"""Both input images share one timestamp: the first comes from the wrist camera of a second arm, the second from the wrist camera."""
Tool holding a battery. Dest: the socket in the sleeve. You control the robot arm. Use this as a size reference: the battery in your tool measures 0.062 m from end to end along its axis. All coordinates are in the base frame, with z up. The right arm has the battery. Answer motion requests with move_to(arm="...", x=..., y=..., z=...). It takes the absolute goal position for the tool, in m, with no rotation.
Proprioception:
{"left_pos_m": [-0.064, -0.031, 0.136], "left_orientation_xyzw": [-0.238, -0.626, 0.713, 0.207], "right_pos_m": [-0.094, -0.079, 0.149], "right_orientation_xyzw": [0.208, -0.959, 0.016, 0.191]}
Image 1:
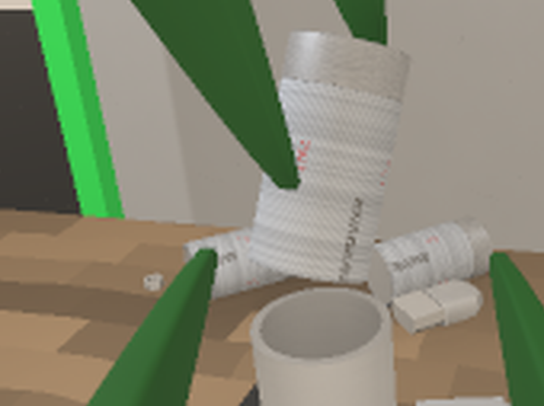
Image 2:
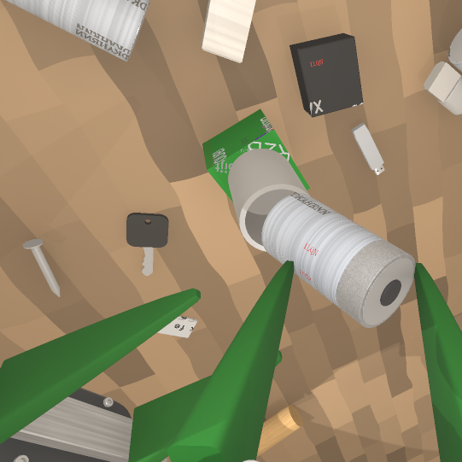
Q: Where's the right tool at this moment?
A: [-0.094, -0.079, 0.149]
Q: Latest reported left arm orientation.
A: [-0.238, -0.626, 0.713, 0.207]
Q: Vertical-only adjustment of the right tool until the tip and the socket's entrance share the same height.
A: move_to(arm="right", x=-0.094, y=-0.079, z=0.134)
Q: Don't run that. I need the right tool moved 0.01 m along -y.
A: move_to(arm="right", x=-0.094, y=-0.089, z=0.149)
